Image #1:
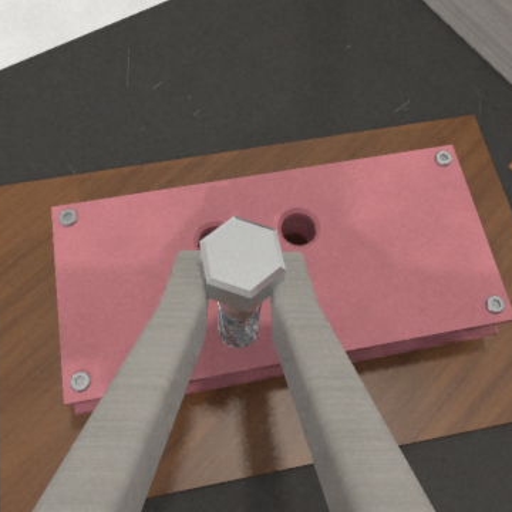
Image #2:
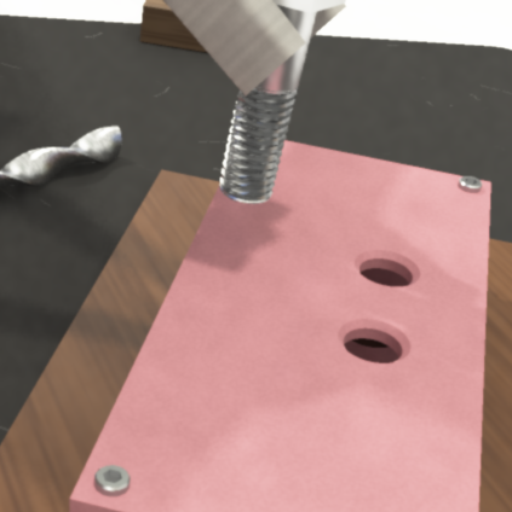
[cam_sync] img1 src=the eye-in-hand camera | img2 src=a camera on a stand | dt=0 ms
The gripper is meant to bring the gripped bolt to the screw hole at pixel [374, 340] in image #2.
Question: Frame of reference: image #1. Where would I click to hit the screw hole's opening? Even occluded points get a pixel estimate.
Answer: (298, 227)

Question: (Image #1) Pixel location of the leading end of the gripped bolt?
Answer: (238, 330)

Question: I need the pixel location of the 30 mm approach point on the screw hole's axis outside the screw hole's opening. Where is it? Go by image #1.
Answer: (307, 188)

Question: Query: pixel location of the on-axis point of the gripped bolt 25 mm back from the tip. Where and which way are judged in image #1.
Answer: (239, 299)

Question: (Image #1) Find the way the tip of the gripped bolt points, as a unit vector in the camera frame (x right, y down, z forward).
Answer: [-0.05, 0.52, 0.85]

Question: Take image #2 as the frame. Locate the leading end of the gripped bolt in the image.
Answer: (245, 191)

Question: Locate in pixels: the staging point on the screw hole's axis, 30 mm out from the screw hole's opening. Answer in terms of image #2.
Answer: (410, 210)

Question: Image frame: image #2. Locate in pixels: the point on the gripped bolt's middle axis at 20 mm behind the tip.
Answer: (264, 106)

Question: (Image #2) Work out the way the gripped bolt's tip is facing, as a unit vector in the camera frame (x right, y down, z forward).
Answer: [-0.16, 0.71, 0.69]

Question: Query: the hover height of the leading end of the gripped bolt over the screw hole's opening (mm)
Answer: 12.2

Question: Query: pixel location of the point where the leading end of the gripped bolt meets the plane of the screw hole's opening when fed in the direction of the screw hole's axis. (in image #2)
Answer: (237, 239)

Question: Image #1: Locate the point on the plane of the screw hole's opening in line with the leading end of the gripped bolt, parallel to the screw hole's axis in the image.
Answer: (237, 340)

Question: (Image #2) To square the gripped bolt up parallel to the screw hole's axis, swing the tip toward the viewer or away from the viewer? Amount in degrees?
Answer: 1 degree toward

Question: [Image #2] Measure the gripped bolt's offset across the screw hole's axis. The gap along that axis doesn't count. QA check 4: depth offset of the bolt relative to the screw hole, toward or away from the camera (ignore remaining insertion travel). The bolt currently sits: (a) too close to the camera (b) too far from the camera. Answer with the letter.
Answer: b

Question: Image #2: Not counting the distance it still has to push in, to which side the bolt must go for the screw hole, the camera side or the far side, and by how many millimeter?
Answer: To the camera side, 28.7 mm.

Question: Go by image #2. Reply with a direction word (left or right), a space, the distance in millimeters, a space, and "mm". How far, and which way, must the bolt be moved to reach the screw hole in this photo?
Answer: right 33.0 mm

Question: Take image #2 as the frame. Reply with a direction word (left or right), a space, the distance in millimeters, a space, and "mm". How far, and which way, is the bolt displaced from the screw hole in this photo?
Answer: left 33.0 mm

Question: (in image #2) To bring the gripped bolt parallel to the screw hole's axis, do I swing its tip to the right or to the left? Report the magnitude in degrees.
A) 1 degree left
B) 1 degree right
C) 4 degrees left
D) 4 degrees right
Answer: D

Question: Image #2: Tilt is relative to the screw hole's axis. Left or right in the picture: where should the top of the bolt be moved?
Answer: Left
